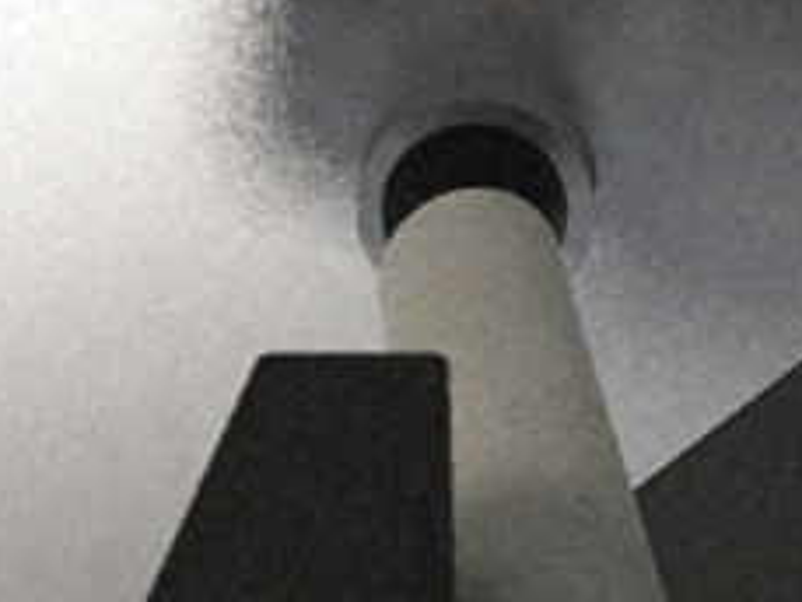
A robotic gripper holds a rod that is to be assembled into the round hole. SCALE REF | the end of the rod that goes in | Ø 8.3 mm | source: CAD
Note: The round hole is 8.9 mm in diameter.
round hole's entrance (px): x=474, y=211
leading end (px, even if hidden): x=467, y=264
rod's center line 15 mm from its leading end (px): x=512, y=465
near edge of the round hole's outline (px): x=486, y=124
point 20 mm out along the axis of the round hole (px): x=435, y=489
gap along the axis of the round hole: 4.4 mm
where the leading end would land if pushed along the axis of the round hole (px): x=474, y=211

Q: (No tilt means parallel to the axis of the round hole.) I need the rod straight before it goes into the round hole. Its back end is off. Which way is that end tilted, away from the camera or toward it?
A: Toward the camera.

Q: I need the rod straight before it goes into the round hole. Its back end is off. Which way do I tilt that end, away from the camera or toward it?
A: Away from the camera.

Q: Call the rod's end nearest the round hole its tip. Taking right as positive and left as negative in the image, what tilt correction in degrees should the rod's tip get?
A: 11°

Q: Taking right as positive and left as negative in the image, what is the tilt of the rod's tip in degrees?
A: -11°
